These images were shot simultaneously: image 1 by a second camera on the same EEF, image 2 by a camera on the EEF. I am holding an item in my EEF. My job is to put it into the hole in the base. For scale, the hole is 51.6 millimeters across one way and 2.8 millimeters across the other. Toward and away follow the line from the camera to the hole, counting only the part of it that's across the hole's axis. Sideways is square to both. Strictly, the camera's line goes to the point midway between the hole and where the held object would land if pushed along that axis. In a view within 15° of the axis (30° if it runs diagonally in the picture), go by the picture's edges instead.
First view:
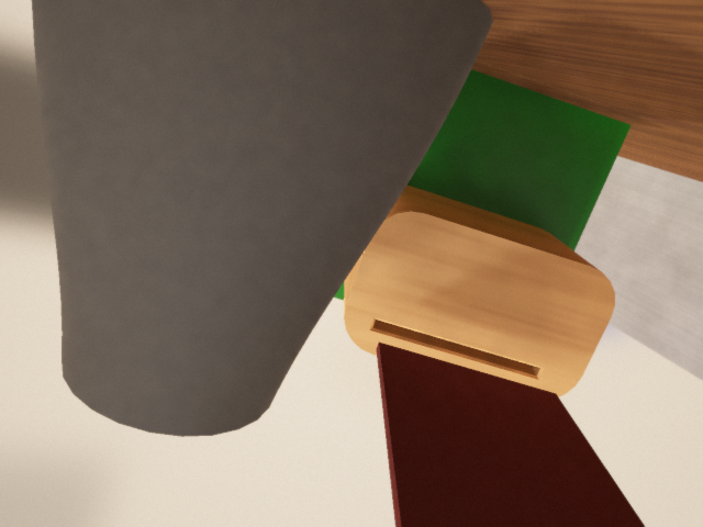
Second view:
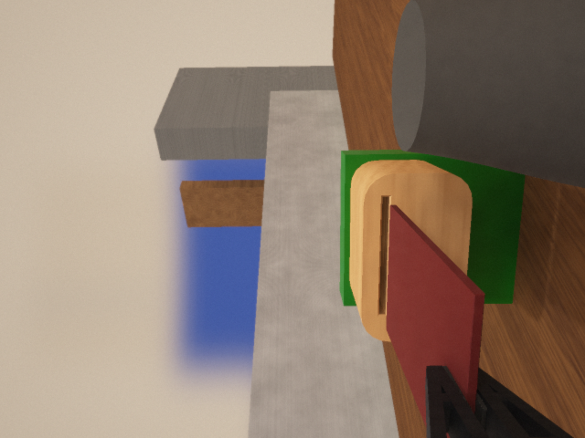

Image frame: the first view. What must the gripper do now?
It's lined up and straight, so slide it straight in.
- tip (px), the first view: (467, 371)
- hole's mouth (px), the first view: (458, 349)
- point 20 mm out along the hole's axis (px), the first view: (472, 383)
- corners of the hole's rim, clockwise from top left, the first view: (375, 320), (541, 369), (537, 377), (372, 328)
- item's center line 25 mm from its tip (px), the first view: (489, 423)
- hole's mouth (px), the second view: (384, 257)
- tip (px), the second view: (390, 268)
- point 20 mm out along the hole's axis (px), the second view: (394, 274)
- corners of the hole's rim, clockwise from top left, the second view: (382, 197), (389, 197), (385, 314), (379, 314)
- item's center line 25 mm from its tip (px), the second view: (405, 293)
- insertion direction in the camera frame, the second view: [0.00, -0.24, 0.97]
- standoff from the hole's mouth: 14 mm
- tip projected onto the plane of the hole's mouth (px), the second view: (384, 257)
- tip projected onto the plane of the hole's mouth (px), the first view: (458, 349)
